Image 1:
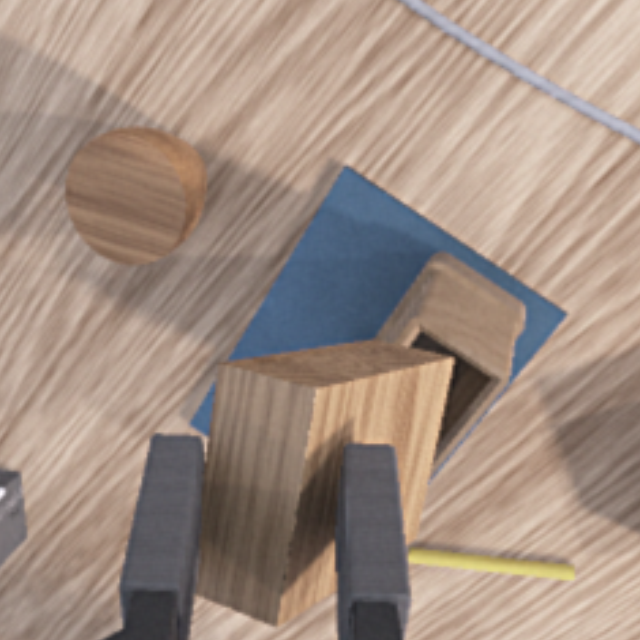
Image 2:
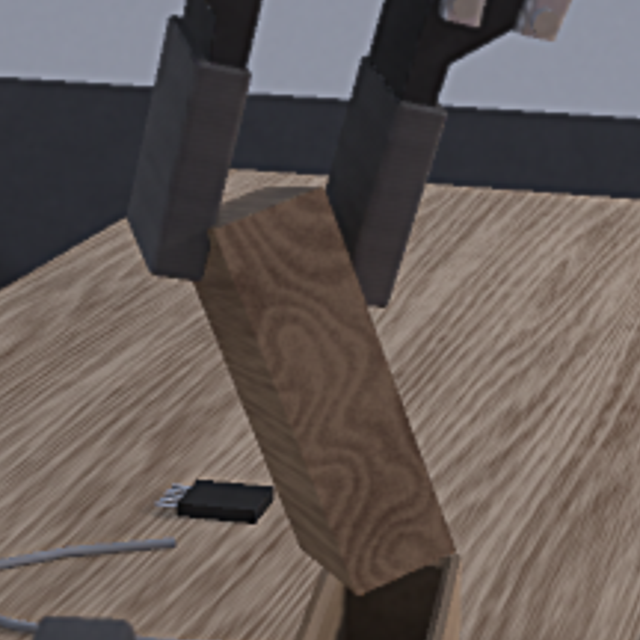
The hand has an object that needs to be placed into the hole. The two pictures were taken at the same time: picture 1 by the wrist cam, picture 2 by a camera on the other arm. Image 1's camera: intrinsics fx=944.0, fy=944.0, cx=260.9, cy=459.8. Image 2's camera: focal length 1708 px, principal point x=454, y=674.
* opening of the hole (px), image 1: x=403, y=425
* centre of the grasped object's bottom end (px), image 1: x=396, y=439
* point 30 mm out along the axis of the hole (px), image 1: x=383, y=480
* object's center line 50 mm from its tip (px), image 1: x=298, y=477
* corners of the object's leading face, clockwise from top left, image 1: x=375, y=339, x=454, y=357, x=416, y=538, x=342, y=514
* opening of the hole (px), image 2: x=378, y=606
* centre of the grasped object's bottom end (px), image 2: x=374, y=550
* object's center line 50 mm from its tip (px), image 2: x=280, y=308
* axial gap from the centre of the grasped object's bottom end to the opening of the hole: 12 mm
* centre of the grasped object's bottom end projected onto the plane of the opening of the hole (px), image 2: x=374, y=603
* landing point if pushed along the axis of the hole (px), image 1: x=403, y=419

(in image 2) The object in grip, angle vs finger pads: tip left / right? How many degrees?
right, 29 degrees

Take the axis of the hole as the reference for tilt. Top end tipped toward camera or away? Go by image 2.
away

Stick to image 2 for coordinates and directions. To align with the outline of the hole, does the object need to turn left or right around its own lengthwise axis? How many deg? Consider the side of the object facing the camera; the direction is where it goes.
left, 26 degrees

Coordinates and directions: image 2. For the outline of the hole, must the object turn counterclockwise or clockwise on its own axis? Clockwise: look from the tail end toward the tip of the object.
clockwise

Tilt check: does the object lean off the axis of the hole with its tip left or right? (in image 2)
right

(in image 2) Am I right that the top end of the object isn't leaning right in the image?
Yes

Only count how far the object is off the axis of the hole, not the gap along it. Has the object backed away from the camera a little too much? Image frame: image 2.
Yes

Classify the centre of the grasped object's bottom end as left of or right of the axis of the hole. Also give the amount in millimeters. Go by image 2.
left, 1 mm

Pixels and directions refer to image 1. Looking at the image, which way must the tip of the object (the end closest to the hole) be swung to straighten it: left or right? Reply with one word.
left

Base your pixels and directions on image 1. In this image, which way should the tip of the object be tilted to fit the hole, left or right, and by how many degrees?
Left, 18 degrees
